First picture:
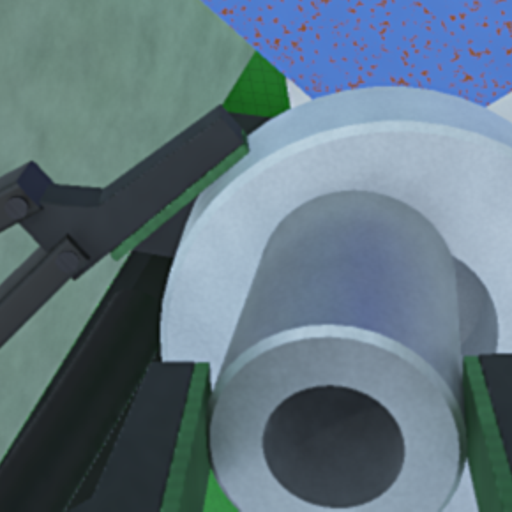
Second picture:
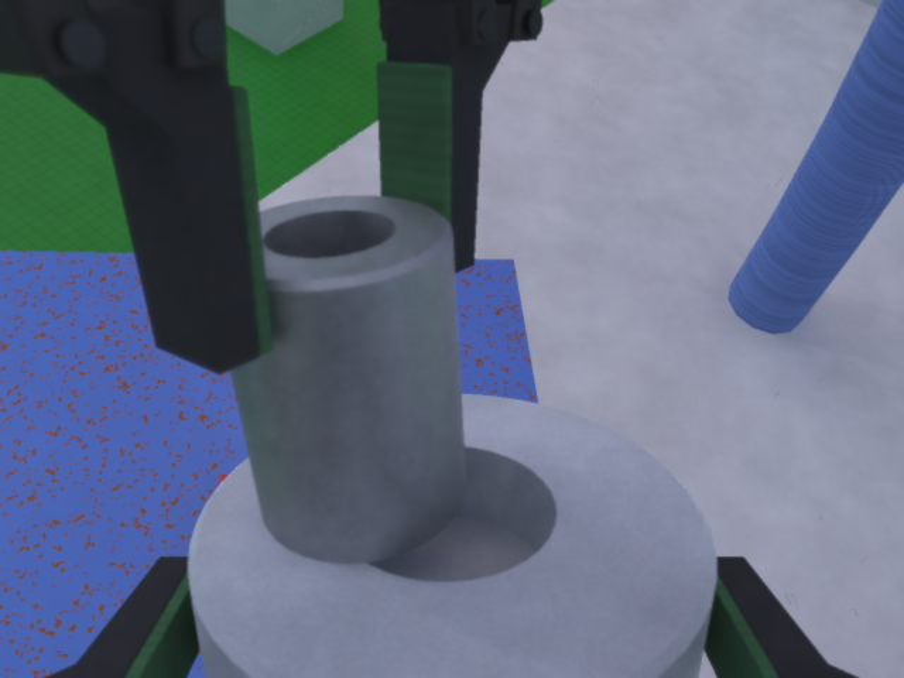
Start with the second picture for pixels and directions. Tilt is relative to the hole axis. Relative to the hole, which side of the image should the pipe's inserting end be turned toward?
Left
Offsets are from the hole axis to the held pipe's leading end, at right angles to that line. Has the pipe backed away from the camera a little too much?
Yes
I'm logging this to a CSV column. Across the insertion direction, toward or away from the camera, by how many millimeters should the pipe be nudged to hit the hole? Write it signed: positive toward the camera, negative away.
3
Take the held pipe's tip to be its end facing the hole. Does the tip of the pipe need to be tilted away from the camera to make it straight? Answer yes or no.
no
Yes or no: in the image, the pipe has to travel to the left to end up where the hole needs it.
No
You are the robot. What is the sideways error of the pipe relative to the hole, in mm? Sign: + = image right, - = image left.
-15 mm
